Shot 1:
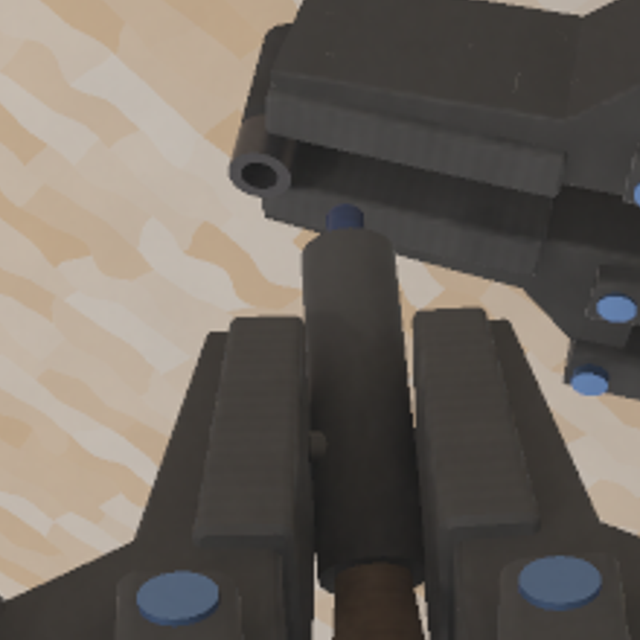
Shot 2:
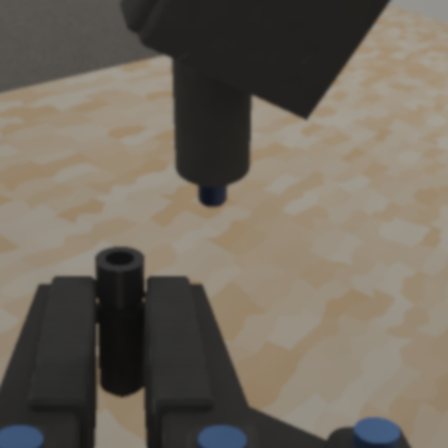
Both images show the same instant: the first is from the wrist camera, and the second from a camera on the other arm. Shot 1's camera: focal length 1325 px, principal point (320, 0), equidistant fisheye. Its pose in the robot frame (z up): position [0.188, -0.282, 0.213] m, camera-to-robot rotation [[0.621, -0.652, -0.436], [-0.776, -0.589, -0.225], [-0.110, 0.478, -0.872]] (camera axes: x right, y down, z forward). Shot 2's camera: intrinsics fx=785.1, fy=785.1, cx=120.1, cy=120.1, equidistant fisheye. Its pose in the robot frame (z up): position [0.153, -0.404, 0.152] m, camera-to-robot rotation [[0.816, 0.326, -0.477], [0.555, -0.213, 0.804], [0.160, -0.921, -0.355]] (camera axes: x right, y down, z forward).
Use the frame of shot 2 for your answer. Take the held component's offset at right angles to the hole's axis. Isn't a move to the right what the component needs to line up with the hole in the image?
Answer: No
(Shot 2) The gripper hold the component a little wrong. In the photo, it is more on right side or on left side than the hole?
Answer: Right side
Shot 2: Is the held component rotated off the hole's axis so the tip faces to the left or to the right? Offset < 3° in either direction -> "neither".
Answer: neither
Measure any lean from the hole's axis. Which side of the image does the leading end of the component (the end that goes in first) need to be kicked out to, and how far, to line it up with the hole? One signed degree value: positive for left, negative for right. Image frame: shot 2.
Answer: 2°
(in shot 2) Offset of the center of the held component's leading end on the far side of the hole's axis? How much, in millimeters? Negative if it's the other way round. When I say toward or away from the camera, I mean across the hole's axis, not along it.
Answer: -10.0
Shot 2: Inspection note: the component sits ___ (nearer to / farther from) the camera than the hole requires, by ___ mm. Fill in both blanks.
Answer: Nearer to, 10.0 mm
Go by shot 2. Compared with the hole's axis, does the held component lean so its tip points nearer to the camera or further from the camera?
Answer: further
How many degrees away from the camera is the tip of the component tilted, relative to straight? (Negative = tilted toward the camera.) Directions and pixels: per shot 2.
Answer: 12°
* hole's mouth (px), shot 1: (259, 175)
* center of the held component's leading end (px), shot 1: (344, 214)
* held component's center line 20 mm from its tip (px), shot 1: (358, 392)
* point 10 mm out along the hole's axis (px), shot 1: (242, 243)
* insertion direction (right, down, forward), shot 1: [0.15, -0.62, 0.77]
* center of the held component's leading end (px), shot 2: (212, 199)
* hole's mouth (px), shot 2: (119, 258)
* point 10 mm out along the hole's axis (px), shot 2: (118, 193)
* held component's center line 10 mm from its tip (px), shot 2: (212, 129)
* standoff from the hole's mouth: 14.0 mm
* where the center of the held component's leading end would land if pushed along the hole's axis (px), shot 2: (208, 297)
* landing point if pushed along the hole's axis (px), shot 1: (362, 115)
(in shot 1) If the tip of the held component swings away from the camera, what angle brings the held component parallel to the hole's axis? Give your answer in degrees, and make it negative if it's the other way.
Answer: +2
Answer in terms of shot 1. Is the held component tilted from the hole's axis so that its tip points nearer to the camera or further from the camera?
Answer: nearer
